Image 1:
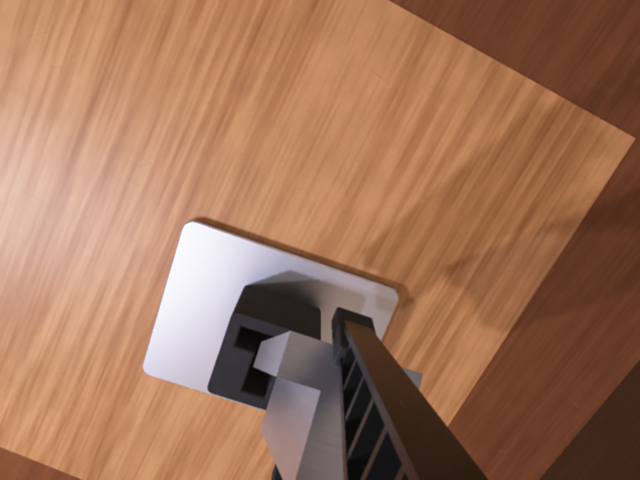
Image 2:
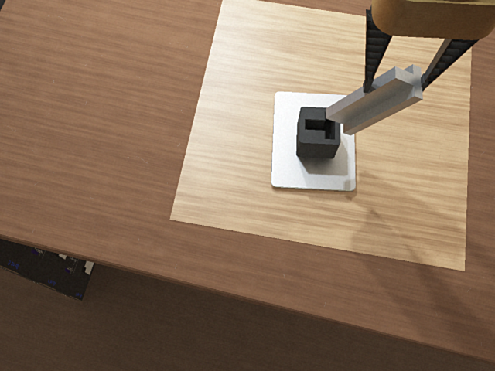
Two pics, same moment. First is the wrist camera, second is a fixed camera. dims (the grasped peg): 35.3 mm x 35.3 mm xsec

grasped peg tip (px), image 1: (286, 392)
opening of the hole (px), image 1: (263, 366)
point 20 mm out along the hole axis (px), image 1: (258, 387)
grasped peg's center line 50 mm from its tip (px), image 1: (303, 403)
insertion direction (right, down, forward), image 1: [0.00, -0.25, 0.97]
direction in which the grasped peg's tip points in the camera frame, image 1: [-0.18, 0.23, 0.96]
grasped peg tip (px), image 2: (338, 117)
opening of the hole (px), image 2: (320, 125)
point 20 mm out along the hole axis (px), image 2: (322, 117)
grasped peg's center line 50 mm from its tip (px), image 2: (369, 100)
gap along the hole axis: 42 mm
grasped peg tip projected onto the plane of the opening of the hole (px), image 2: (332, 133)
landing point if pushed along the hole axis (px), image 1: (291, 348)

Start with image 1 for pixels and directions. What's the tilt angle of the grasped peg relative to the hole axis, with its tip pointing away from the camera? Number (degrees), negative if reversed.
+29.2

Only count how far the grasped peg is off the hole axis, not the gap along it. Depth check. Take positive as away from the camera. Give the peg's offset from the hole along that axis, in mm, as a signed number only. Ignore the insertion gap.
-13

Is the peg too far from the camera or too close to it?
Too close to the camera, by 13 mm.

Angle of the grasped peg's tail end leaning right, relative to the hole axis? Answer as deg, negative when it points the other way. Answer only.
+5.7

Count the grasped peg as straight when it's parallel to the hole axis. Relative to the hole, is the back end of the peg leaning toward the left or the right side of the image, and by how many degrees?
Toward the right side, 5.7 degrees

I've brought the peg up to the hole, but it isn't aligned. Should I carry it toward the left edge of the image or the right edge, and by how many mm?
The left edge, 13 mm

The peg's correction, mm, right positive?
-13 mm
